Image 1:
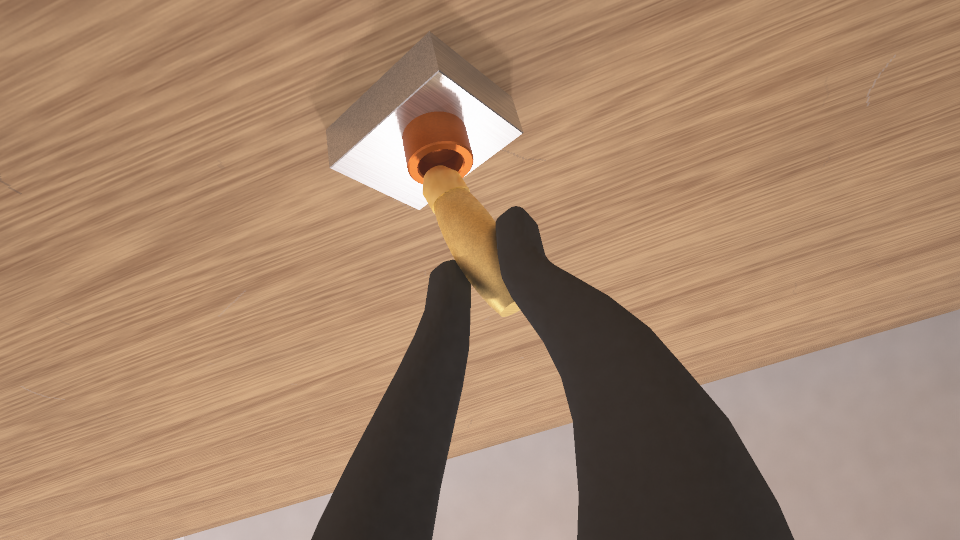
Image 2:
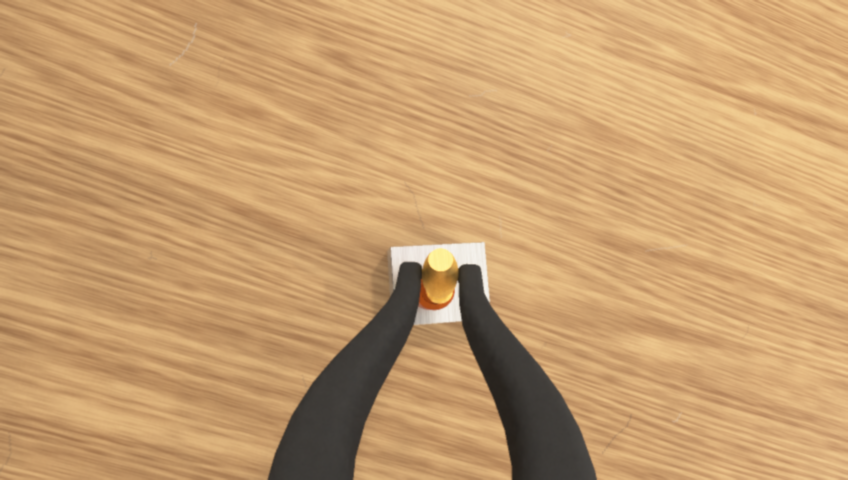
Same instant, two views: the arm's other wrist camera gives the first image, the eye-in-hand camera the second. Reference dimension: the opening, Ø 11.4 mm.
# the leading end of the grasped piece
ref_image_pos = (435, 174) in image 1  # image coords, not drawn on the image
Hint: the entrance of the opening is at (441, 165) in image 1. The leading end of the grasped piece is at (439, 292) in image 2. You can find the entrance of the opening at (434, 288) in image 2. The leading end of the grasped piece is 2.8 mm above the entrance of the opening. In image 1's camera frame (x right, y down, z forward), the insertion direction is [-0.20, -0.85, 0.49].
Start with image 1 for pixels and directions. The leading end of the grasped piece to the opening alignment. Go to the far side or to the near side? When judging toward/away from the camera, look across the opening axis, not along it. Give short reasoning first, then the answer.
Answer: Leading end at (435, 174), opening at (441, 165)
Gap along the axis ≈ 2.8 mm
Pushed straight in, it lands at (433, 165)
Its miss has a component of 1.7 px to the near side
Scale that way ≈ 2.59 px/mm
Offset = 1.7 / 2.59 = 0.7 mm
Answer: far side

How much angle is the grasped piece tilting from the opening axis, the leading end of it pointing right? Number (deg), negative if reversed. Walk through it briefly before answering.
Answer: Leading end at (435, 174)
30 mm back along its center line: (492, 269)
If it were straight, that would be at (456, 276)
The difference has a component of 37.0 px right
At about 4.38 px/mm, that's 37.0 / 4.38 = 8.4 mm
Its tail end leans asin(8.4 / 30) = 16° that way, so its leading end points left
Answer: -16

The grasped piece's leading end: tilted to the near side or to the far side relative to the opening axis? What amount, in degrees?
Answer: 6° to the near side
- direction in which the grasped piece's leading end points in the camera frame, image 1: [-0.48, -0.80, 0.38]
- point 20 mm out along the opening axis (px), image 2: (445, 286)
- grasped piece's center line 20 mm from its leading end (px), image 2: (440, 278)
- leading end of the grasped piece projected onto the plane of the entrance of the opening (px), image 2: (438, 292)
